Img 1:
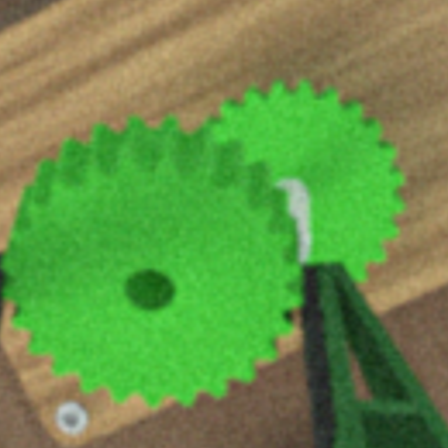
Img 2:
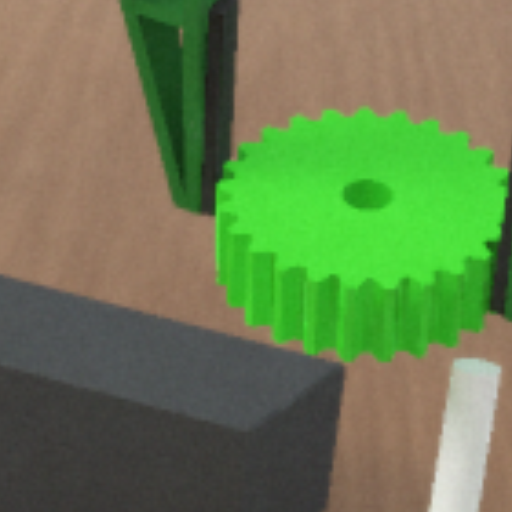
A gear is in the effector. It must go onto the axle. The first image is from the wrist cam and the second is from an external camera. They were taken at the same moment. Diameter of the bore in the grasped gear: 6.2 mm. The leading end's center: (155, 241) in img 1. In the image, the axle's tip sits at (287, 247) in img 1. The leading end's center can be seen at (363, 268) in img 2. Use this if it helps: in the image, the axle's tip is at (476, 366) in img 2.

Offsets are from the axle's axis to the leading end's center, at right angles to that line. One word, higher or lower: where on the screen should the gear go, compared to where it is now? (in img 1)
lower
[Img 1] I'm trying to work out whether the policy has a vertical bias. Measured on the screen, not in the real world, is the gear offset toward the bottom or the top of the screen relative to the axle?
Top
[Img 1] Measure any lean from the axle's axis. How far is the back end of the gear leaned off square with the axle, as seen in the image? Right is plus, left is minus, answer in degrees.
2°
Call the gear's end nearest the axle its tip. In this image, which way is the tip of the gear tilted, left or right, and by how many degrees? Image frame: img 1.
Left, 2 degrees
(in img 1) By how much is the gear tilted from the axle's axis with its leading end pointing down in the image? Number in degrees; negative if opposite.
-21
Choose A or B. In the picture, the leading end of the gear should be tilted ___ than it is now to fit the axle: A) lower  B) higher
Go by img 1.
A
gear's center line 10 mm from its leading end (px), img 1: (150, 286)
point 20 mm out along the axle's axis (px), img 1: (285, 282)
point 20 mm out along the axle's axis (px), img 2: (502, 206)
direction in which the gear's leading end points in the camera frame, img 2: [-0.03, 0.70, 0.71]
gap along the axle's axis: 8 mm
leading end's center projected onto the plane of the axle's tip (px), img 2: (354, 332)
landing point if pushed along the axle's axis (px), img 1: (162, 228)
